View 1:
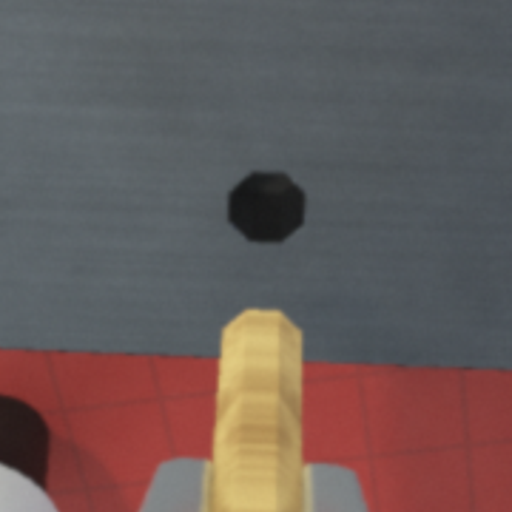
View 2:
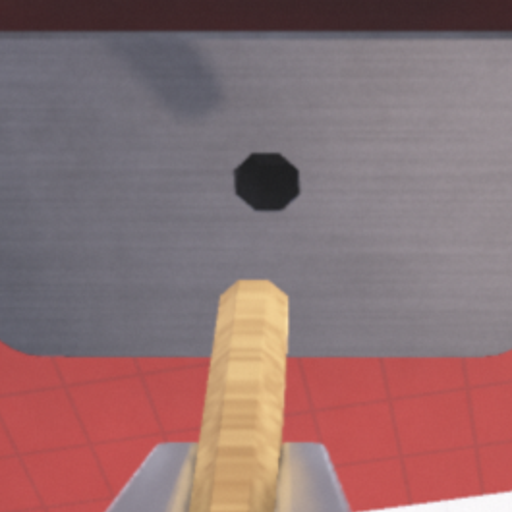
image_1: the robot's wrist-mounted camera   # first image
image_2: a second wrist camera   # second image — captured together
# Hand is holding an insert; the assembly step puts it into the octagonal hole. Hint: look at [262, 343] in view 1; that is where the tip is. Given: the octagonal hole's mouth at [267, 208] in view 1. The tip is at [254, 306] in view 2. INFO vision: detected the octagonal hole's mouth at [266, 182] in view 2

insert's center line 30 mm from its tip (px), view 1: [256, 489]
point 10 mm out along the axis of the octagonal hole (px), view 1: [266, 240]
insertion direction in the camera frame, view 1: [0.02, -0.62, 0.78]
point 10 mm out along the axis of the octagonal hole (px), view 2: [264, 211]
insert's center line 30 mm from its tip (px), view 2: [240, 447]
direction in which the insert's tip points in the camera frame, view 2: [0.00, -0.60, 0.80]
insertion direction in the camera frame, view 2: [0.00, -0.60, 0.80]
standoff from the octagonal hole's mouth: 37.4 mm
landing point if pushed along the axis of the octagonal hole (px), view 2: [266, 182]
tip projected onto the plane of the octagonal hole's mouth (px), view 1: [267, 208]
